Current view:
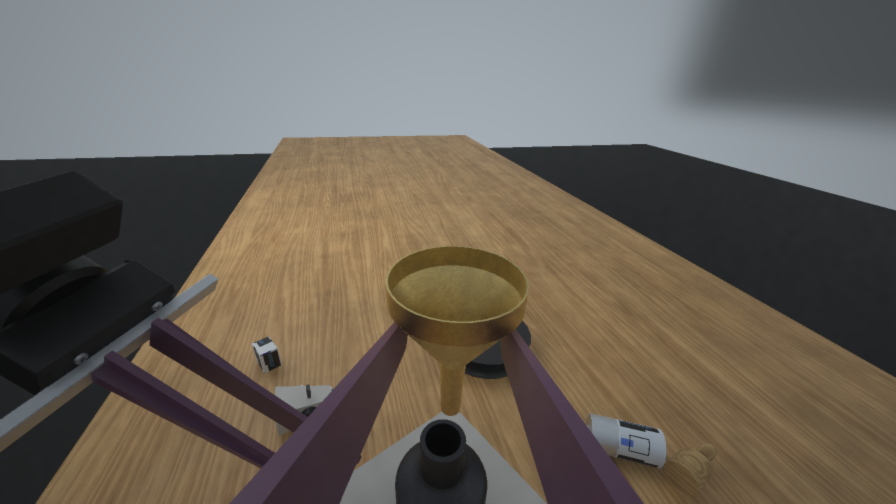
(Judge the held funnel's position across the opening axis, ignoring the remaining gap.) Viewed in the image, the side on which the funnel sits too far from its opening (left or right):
Right
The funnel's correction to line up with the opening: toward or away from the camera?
Away
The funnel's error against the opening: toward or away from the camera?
Toward
